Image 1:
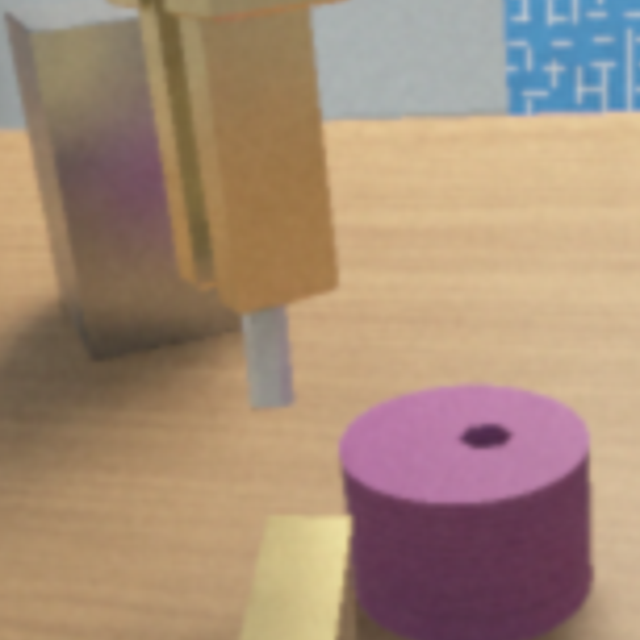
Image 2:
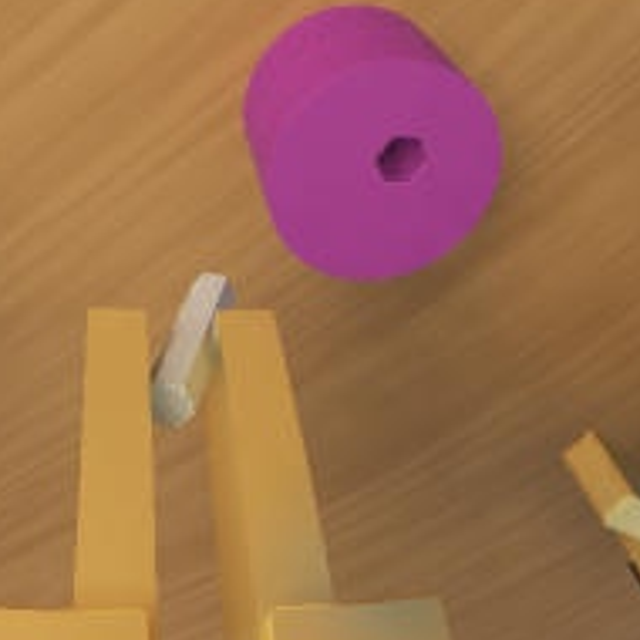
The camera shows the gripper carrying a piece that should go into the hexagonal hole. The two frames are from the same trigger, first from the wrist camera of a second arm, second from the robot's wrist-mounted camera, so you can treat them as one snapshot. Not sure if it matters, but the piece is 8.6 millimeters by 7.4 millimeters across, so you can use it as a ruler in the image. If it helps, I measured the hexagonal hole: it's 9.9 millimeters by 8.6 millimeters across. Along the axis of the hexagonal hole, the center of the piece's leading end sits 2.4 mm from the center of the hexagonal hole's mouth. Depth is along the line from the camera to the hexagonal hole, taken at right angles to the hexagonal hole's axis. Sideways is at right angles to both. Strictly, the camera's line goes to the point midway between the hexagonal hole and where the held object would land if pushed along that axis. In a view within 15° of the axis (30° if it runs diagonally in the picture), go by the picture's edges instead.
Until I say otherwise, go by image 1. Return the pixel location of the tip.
(272, 406)
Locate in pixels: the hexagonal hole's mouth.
(485, 436)
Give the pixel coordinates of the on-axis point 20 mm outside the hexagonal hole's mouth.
(479, 333)
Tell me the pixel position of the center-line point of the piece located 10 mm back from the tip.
(268, 354)
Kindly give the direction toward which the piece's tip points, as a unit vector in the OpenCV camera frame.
[0.08, 1.00, 0.02]
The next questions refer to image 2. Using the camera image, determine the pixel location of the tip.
(213, 292)
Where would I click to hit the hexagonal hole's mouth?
(402, 160)
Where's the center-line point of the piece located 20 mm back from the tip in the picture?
(191, 346)
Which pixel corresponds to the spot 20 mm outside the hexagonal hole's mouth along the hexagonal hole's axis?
(440, 223)
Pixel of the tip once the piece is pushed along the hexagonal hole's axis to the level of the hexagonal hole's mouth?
(212, 284)
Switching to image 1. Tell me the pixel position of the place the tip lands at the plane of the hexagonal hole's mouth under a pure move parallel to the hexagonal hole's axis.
(274, 418)
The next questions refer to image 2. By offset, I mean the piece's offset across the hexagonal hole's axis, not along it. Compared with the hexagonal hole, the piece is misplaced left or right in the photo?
Left
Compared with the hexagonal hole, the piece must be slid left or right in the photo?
Right
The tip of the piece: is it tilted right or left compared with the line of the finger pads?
right
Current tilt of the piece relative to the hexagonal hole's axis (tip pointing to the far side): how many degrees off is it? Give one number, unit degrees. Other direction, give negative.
16
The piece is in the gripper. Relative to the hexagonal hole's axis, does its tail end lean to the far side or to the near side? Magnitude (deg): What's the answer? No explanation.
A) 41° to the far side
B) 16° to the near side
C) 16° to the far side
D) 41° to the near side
B
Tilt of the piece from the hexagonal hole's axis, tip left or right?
right
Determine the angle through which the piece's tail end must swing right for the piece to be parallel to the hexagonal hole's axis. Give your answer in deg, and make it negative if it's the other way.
11
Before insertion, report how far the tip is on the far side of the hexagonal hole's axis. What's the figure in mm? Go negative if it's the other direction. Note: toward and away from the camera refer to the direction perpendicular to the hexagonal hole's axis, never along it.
11
